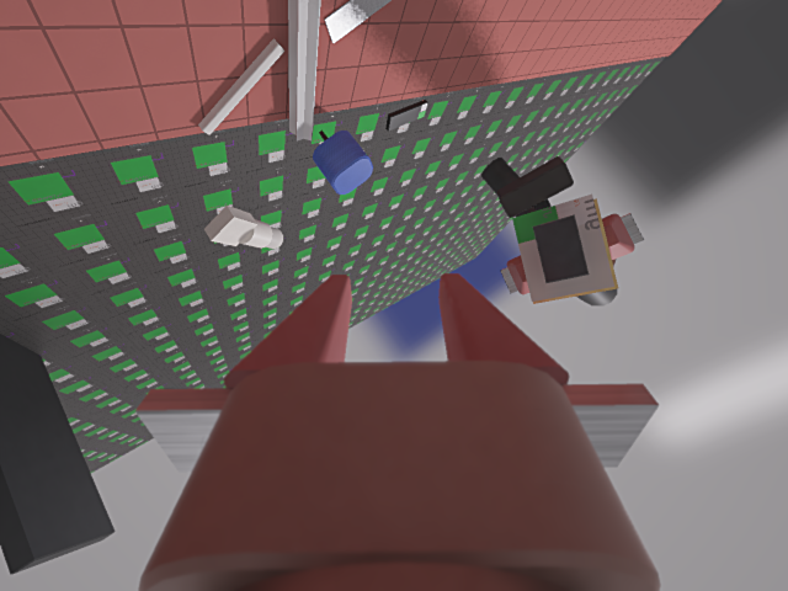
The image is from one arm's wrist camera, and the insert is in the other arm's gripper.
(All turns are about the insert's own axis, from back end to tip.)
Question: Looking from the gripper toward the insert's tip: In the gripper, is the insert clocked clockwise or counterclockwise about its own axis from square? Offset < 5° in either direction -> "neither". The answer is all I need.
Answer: Counterclockwise
